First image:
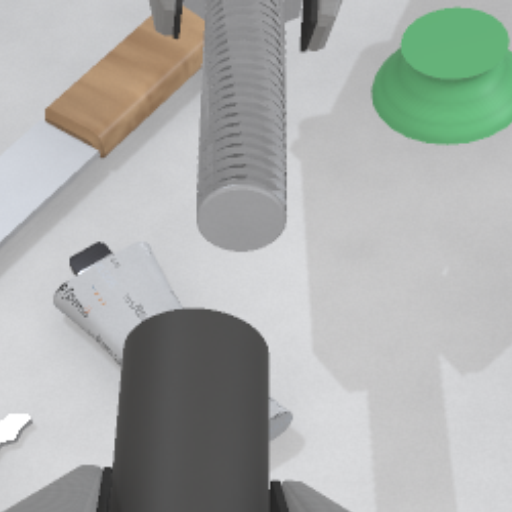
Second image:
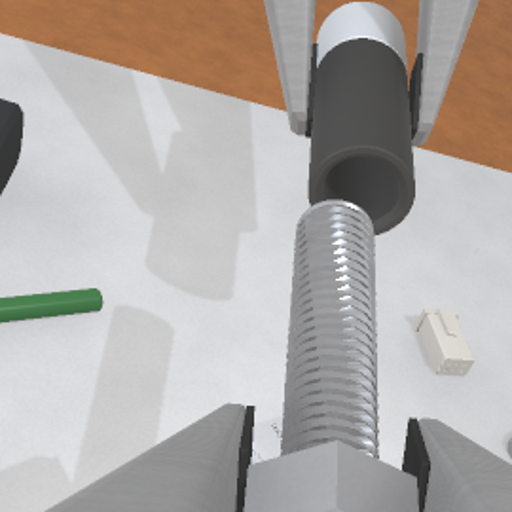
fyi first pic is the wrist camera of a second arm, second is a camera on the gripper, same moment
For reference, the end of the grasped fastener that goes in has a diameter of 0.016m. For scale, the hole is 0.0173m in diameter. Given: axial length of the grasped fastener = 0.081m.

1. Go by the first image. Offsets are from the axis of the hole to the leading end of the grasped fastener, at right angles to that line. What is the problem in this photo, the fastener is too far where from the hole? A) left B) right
B
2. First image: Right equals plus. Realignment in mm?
-6.9 mm
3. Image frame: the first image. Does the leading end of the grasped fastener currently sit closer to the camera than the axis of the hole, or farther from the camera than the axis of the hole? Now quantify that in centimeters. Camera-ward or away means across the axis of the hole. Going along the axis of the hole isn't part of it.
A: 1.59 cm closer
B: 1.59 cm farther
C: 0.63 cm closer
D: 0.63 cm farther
C
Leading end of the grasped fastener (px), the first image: [241, 221]
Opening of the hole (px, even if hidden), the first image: [196, 353]
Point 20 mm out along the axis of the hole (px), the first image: [200, 261]
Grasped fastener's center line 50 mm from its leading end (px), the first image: [244, 33]
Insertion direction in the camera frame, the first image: [-0.04, 0.87, -0.49]
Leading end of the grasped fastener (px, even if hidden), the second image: [335, 231]
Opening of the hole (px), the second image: [361, 194]
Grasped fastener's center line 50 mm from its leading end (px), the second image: [330, 417]
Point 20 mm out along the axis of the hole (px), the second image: [361, 250]
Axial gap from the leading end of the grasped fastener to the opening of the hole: 2.34 cm
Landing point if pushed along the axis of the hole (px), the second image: [336, 164]
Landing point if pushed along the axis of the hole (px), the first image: [239, 330]
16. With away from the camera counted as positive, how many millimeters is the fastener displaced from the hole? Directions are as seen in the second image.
-7.6 mm
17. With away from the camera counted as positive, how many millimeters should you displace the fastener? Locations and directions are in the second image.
7.6 mm
